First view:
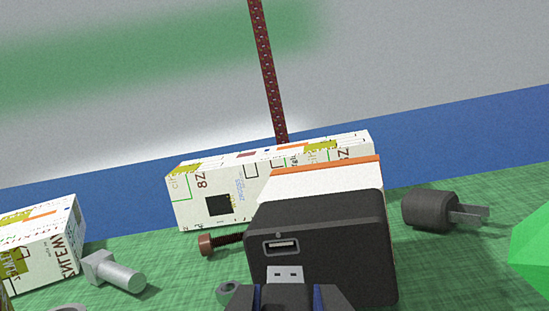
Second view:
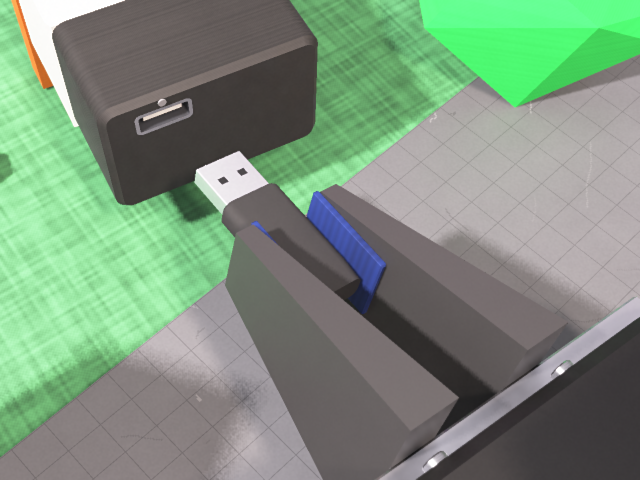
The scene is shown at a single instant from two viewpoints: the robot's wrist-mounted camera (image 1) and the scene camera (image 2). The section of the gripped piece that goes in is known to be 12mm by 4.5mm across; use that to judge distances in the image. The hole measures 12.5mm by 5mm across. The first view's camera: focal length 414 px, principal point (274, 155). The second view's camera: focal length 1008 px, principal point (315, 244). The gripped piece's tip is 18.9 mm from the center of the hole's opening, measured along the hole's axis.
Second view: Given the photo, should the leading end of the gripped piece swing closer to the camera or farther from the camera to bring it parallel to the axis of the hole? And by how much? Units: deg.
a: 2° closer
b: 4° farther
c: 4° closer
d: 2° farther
b
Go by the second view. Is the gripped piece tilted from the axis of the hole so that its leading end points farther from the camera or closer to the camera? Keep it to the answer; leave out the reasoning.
closer
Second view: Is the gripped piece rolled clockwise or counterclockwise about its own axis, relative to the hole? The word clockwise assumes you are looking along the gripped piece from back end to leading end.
clockwise
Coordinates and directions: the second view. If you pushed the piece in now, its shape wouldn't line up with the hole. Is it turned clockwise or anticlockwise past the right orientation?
It's turned clockwise past it.
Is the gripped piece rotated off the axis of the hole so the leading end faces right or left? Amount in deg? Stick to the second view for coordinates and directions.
left, 10°
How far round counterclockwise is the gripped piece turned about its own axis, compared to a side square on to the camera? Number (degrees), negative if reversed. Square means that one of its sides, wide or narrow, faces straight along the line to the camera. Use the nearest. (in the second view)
-32
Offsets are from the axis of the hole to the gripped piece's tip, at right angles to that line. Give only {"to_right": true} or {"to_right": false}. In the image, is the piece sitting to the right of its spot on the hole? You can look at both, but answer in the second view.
{"to_right": true}
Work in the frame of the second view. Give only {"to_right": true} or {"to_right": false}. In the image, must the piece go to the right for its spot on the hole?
{"to_right": false}
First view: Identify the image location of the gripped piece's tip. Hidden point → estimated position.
(284, 271)
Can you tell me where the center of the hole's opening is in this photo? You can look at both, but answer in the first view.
(281, 247)
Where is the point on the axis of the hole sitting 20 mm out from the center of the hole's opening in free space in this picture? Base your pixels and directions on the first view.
(271, 275)
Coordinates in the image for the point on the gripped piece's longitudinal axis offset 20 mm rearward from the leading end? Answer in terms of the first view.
(286, 307)
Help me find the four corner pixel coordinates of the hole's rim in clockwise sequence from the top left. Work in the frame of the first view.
(264, 243), (295, 239), (297, 251), (267, 254)
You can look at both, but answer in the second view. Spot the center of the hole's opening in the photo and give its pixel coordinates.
(164, 116)
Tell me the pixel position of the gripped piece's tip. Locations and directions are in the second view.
(216, 166)
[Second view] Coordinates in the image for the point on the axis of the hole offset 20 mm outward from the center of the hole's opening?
(199, 178)
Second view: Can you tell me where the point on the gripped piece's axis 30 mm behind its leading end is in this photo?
(297, 257)
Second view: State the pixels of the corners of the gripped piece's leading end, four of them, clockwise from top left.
(195, 169), (239, 150), (236, 163), (193, 182)
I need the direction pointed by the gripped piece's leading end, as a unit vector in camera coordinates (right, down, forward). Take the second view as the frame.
[-0.62, -0.68, 0.39]
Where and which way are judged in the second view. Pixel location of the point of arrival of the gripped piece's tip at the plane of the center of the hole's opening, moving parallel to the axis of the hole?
(182, 108)
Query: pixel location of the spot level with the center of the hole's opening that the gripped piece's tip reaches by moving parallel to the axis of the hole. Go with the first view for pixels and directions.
(292, 244)
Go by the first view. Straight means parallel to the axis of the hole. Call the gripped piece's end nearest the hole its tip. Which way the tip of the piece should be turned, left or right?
It should be turned to the right.
